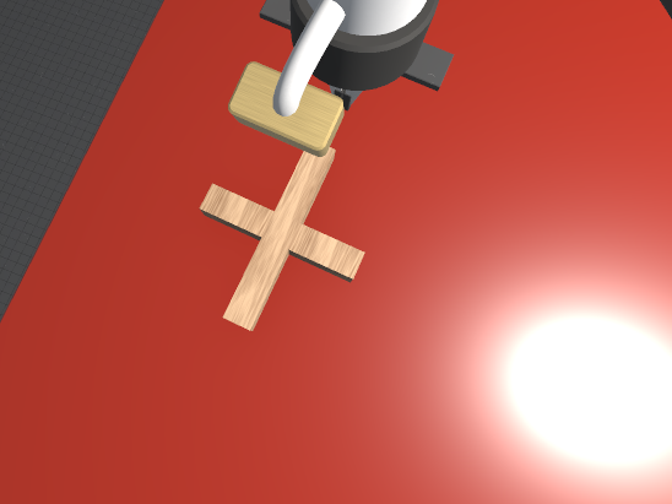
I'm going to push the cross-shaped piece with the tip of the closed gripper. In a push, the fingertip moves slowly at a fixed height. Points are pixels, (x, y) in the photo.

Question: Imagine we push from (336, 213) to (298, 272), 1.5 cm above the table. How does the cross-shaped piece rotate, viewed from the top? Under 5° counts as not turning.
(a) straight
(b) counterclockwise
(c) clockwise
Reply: c
